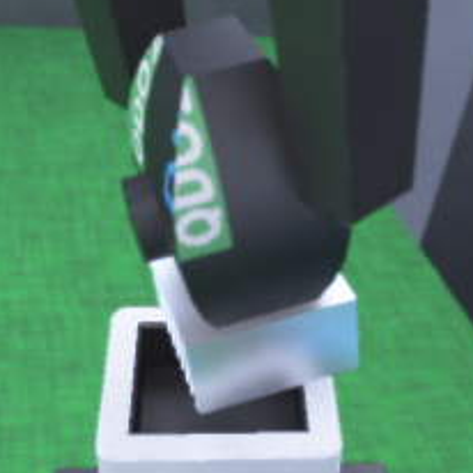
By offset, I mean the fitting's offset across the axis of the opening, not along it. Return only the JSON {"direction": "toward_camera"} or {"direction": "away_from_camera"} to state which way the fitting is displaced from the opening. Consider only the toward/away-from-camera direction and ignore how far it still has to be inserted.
{"direction": "away_from_camera"}

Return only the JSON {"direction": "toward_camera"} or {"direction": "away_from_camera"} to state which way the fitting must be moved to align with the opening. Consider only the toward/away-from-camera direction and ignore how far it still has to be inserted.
{"direction": "toward_camera"}

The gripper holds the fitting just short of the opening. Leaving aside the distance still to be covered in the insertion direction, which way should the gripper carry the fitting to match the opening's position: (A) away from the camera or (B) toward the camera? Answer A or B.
B

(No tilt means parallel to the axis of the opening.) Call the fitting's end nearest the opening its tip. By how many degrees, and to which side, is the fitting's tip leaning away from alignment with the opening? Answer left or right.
7 degrees, right

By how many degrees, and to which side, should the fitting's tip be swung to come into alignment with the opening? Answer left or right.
7 degrees, left

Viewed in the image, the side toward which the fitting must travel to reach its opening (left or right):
Left

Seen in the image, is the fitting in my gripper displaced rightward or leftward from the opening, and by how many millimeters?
Rightward, 4.3 mm

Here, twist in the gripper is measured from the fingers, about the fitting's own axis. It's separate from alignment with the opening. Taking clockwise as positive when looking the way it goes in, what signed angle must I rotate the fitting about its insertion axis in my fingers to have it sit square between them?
-23°

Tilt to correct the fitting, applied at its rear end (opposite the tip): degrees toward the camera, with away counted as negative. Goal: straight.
-2°

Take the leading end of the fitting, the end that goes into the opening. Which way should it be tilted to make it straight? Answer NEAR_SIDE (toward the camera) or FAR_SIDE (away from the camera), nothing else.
NEAR_SIDE

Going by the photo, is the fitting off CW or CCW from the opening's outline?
It's off 15° CCW.
